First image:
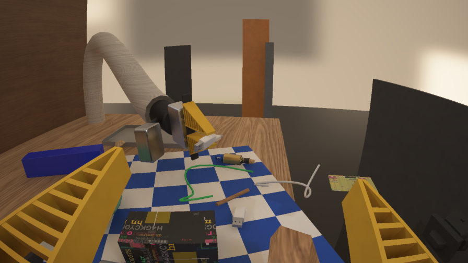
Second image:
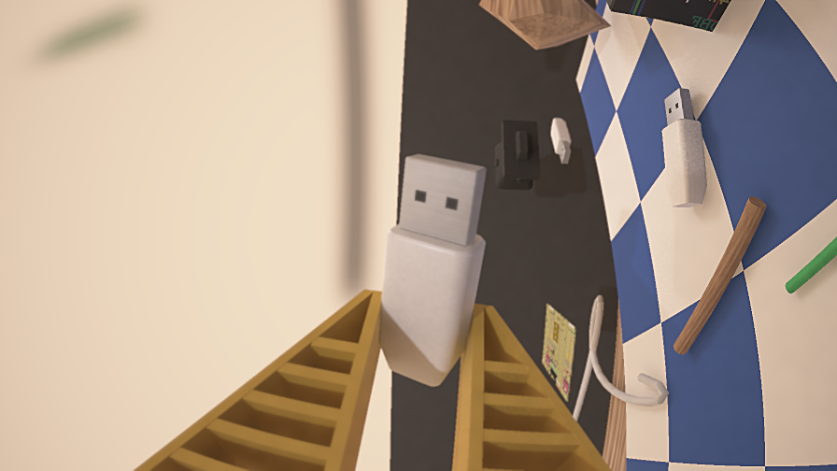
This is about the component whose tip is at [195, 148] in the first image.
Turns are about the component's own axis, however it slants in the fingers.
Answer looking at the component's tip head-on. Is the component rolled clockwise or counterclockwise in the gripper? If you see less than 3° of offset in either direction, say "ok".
Clockwise
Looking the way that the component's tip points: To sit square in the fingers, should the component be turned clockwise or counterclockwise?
Clockwise
